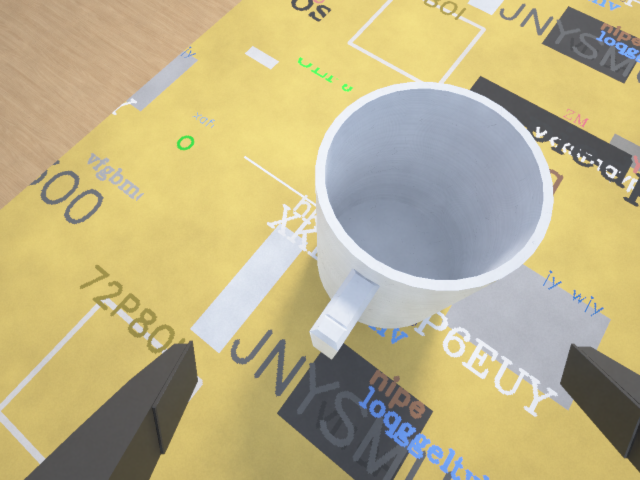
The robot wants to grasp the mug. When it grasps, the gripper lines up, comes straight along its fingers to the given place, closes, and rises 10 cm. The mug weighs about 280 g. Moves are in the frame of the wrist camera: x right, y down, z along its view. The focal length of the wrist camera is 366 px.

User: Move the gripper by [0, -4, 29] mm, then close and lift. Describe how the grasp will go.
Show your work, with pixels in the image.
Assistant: Open fingertips: [223, 324] and [512, 326]
Their height above the table: 84 mm
Way in: clear.
The fingers overlap it by 11 mm from their tips.
Width at the pads: 20 mm
Once gripped, the pads press on it head-on.
Weight: about 280 g
Center of mass: [393, 242]
The pads can hold that.
Answer: It's held firmly, and lifts cleanly.

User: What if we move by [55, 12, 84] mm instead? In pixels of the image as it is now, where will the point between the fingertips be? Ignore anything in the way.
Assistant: [459, 330]

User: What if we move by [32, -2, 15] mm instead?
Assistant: [468, 341]
